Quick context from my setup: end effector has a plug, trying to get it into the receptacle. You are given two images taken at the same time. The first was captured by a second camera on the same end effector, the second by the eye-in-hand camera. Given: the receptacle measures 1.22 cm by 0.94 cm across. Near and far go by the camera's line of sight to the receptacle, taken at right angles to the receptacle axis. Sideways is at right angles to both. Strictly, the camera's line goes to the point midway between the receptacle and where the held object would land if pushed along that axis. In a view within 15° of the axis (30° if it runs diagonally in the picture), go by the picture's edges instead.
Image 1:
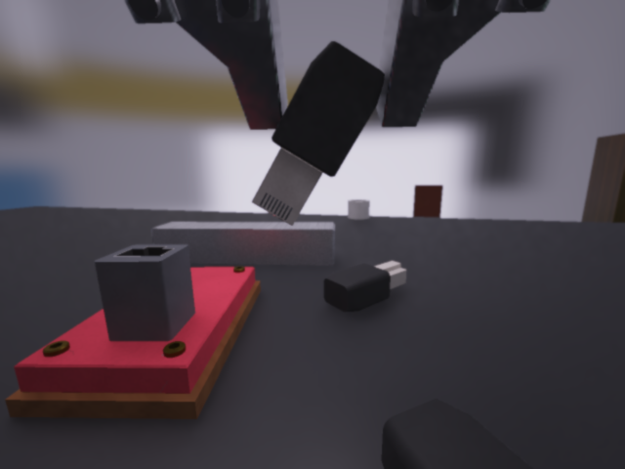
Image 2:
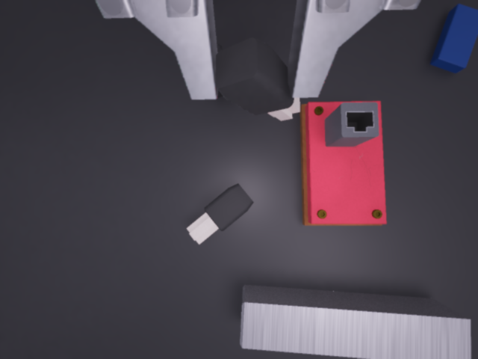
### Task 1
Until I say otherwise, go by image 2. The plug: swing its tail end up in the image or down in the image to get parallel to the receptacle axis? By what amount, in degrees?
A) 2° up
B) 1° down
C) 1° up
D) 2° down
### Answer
A
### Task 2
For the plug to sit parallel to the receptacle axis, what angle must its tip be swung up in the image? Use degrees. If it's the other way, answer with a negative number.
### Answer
-2
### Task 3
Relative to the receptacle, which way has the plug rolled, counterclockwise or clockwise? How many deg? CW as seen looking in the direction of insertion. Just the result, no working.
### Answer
0°
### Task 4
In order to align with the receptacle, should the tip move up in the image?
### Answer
no
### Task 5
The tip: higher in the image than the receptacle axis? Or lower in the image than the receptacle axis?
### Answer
higher
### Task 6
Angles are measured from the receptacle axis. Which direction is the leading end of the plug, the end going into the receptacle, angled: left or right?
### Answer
right
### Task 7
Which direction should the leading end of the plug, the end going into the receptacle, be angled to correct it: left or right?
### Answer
left
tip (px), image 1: [273, 212]
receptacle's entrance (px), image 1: [145, 252]
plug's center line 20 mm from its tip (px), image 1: [313, 142]
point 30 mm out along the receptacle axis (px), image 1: [129, 137]
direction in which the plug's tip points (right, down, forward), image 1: [-0.51, 0.84, 0.18]
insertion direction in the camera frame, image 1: [0.01, 0.98, 0.22]
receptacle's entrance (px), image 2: [359, 119]
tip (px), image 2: [286, 107]
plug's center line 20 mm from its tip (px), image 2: [265, 89]
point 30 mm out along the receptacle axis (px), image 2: [405, 89]
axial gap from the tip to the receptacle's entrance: 10.9 mm
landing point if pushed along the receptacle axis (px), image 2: [282, 116]
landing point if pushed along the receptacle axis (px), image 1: [275, 253]
